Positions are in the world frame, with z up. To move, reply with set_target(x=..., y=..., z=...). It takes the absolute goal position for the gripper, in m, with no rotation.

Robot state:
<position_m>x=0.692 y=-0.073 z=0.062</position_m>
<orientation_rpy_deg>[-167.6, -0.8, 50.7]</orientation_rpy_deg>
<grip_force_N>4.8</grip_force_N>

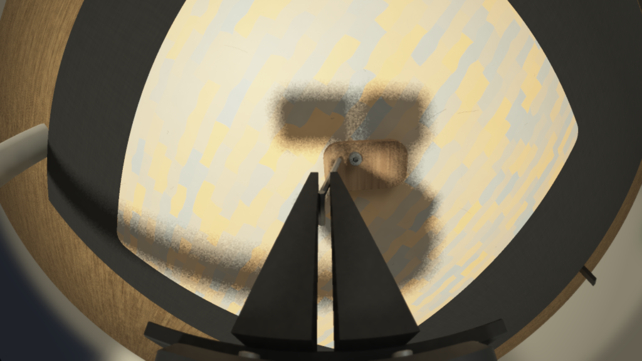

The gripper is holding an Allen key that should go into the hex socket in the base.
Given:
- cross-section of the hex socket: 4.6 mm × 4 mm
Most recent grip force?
4.8 N
